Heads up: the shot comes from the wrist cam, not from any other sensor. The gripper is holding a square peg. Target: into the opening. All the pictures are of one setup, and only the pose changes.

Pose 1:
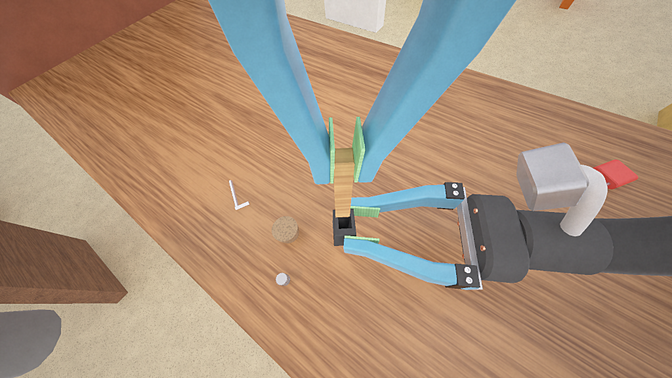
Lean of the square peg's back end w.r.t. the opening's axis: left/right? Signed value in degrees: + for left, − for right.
2

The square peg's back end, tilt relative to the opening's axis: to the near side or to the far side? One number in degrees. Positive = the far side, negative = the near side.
2

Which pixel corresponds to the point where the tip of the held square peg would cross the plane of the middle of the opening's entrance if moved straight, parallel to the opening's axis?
[341, 219]

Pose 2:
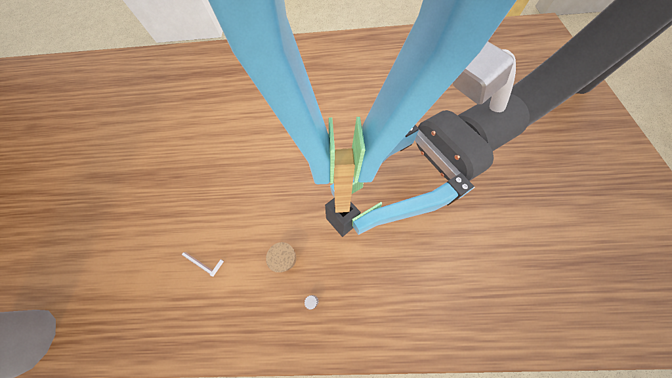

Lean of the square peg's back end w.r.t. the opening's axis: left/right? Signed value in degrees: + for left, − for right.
1

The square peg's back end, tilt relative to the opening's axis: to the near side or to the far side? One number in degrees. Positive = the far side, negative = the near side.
-1

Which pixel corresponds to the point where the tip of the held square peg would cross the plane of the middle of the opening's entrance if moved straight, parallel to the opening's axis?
[341, 209]

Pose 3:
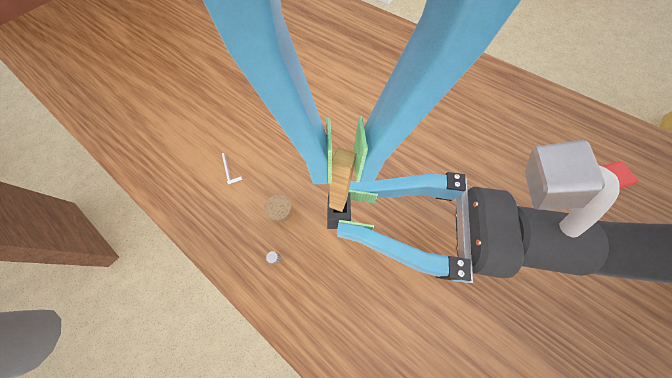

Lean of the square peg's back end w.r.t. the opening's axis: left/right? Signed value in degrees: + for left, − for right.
2

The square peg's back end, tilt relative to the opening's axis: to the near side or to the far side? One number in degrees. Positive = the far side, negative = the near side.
1

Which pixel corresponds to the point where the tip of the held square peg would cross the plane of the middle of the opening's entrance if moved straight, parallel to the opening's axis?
[337, 206]

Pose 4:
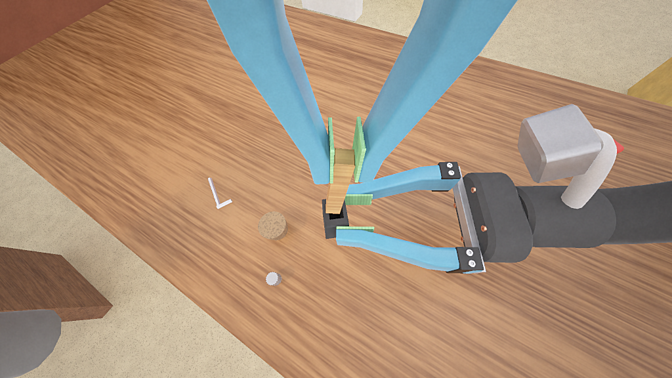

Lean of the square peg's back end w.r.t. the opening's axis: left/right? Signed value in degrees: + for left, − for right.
-4

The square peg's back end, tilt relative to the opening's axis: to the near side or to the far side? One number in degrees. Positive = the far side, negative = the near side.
1

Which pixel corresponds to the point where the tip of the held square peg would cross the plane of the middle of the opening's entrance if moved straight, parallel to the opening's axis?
[332, 207]

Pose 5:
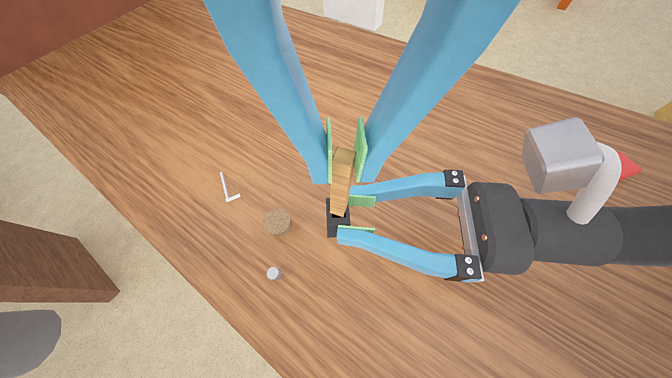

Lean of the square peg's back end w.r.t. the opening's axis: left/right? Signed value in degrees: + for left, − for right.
0

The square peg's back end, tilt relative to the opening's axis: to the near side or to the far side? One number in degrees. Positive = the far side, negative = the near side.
1

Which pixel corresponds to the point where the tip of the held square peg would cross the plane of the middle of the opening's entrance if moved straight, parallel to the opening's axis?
[338, 211]
